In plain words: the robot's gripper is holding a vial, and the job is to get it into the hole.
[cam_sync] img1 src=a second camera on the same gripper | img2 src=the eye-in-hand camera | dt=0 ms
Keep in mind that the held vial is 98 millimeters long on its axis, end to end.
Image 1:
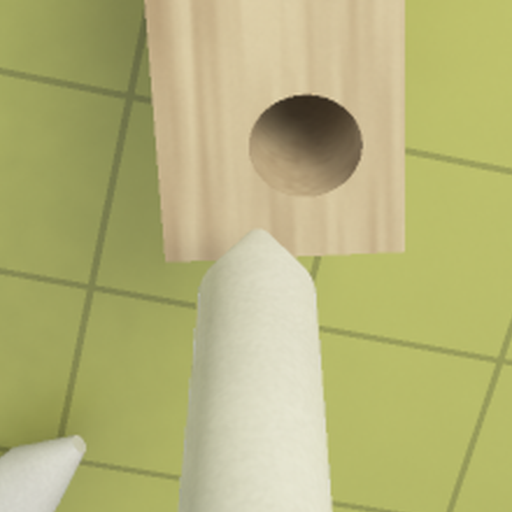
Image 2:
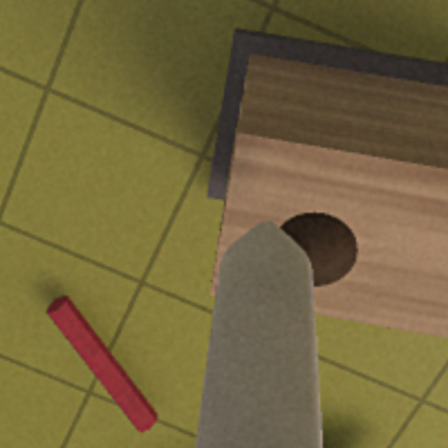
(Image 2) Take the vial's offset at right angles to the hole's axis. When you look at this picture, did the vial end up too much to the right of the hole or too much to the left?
left
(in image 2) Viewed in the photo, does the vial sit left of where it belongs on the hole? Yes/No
Yes
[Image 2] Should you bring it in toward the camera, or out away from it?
Out away from it
